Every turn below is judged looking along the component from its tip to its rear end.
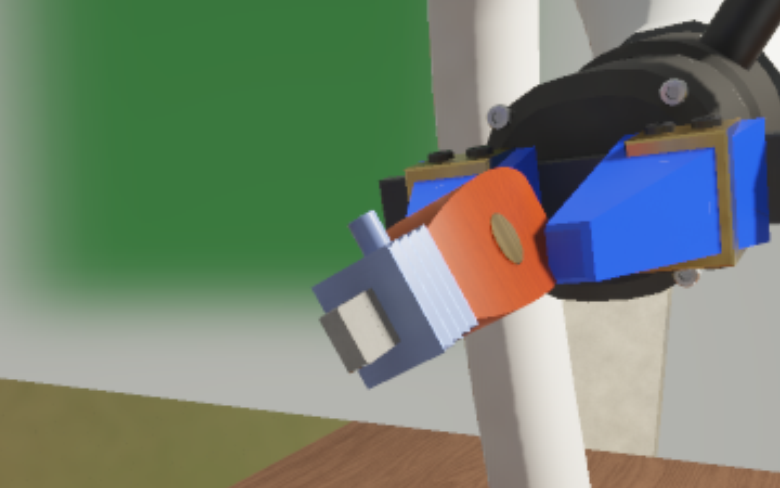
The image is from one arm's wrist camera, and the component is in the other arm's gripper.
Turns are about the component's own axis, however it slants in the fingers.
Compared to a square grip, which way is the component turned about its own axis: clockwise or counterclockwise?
Counterclockwise

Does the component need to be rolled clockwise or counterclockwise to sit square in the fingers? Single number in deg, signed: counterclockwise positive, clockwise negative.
-22
